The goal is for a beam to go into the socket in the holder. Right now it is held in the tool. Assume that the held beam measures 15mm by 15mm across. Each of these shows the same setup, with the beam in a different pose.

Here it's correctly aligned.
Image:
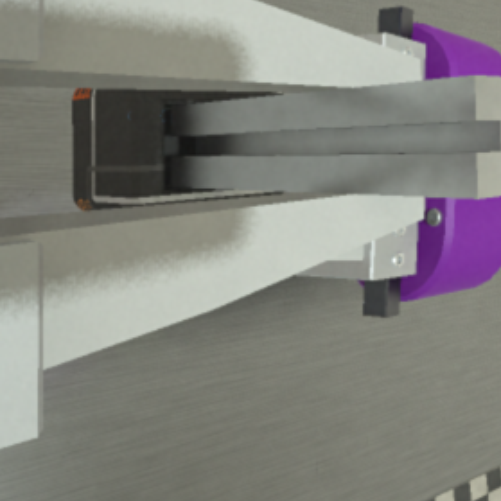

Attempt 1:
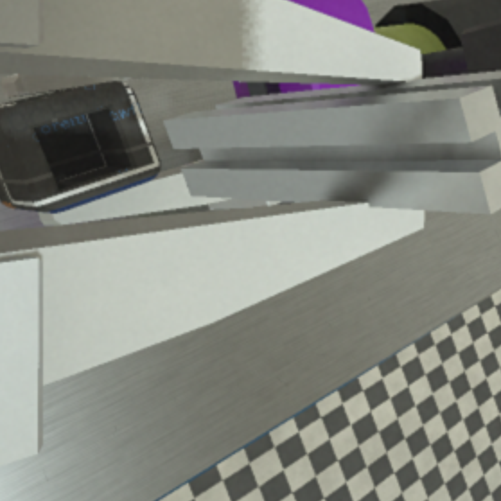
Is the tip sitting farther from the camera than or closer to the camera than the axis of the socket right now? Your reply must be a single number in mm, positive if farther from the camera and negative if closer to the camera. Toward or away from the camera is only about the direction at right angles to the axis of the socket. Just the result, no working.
0
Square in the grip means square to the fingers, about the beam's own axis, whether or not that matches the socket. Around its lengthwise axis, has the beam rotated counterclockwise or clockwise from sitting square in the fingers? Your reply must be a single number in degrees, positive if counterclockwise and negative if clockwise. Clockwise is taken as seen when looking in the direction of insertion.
18
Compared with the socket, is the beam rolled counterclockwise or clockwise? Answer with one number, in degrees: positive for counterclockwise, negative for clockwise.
0
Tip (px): [217, 145]
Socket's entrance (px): [86, 148]
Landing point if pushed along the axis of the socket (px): [84, 148]

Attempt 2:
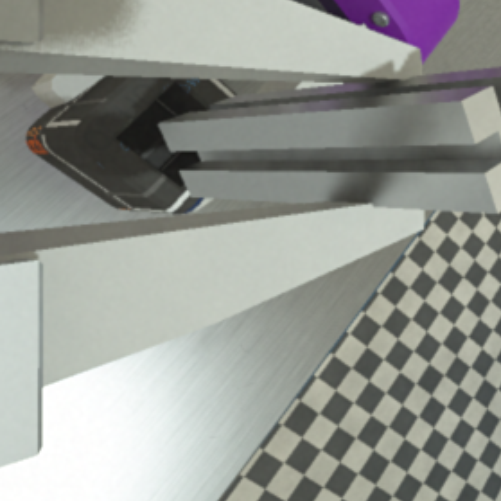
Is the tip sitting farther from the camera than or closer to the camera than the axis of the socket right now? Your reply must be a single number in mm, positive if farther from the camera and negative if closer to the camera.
-2
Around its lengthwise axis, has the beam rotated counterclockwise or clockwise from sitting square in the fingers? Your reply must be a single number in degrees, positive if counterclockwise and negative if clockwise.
22
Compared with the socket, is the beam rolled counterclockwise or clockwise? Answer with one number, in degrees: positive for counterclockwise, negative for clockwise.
-26
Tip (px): [214, 144]
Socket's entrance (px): [180, 134]
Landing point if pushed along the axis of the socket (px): [168, 146]

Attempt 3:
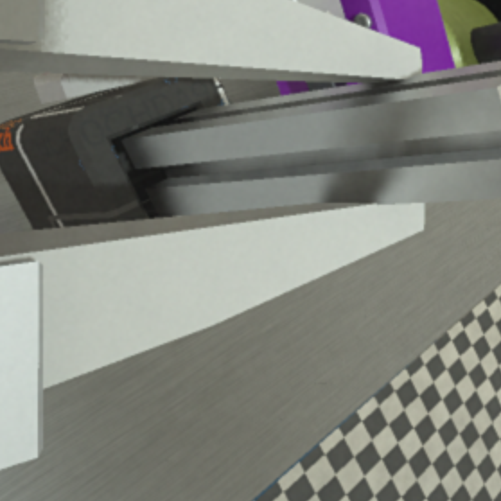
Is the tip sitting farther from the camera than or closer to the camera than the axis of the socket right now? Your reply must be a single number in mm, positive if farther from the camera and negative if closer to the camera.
0
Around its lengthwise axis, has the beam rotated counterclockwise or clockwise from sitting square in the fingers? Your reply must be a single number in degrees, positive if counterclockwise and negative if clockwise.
22
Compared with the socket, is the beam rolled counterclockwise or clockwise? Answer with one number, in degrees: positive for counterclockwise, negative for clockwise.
0
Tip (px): [180, 161]
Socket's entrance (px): [176, 161]
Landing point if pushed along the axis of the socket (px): [176, 161]
